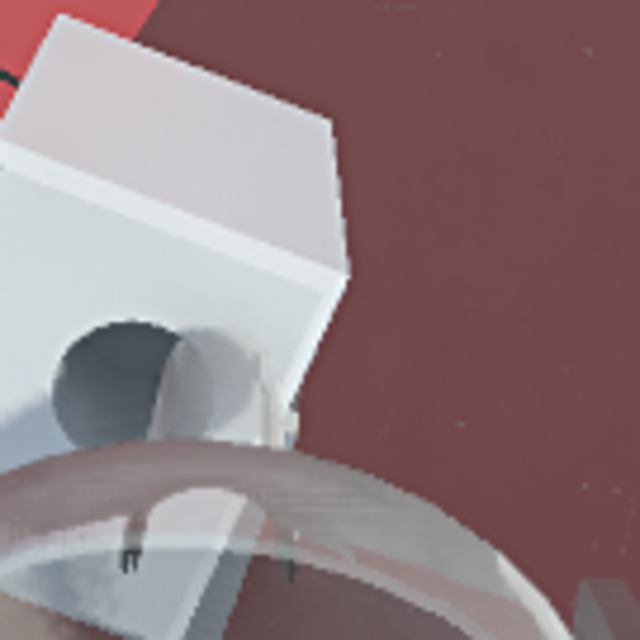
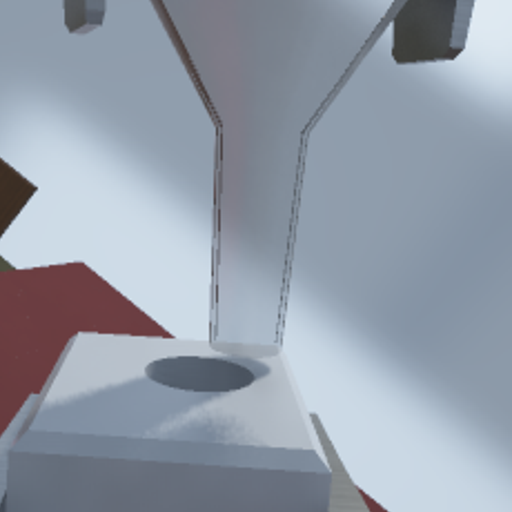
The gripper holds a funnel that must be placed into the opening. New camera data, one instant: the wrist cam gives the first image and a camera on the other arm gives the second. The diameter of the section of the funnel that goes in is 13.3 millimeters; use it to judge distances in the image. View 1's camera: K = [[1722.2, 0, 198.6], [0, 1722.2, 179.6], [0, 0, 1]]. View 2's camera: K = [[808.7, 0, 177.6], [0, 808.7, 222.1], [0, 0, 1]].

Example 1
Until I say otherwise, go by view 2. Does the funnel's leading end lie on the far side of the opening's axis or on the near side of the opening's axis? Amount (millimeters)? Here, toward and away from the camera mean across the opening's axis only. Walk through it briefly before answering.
View 2: tip at (245, 347), opening at (199, 373)
View 1: tip at (220, 379), opening at (133, 396)
Let g be the gap along the axis, d the offset away from view 2's camera, and s the offset to the right in view 2
s ≈ 6.3 mm
In view 2 it looks 4.3 mm out along the axis: 0.95 g + 0.31 d - 0.01 s = 4.3
In view 1 it looks -3.0 mm out along the axis: 0.43 g - 0.87 d + 0.24 s = -3.0
Solving: g = 2.5 mm, d = 6.4 mm
Answer: far side, 6.4 mm
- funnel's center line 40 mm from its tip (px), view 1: (205, 617)
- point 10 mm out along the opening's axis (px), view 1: (124, 444)
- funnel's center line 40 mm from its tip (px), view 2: (266, 72)
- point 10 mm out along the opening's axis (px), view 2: (204, 303)
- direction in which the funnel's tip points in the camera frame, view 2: [-0.07, 0.99, 0.13]
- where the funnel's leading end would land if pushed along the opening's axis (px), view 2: (243, 363)
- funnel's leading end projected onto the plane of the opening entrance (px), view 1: (221, 367)
